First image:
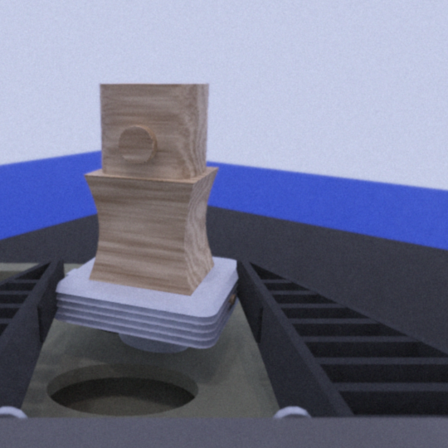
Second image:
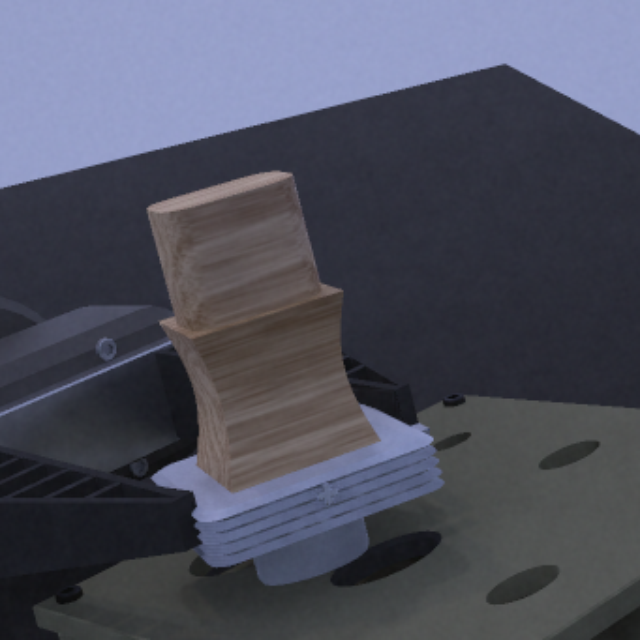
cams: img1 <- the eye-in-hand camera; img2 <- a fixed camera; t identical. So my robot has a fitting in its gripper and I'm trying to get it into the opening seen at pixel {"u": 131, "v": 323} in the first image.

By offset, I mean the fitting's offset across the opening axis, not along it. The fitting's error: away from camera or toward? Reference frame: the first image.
Toward the camera.

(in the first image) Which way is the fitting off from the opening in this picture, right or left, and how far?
Right, 6.8 mm

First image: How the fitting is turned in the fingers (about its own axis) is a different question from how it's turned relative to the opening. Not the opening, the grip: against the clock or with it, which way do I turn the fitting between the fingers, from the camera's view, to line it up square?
against

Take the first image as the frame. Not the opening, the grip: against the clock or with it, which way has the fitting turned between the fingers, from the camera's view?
with

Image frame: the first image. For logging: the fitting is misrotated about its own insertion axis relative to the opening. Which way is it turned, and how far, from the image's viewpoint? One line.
clockwise 20 degrees

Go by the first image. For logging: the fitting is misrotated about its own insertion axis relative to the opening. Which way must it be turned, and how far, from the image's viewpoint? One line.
counterclockwise 20 degrees
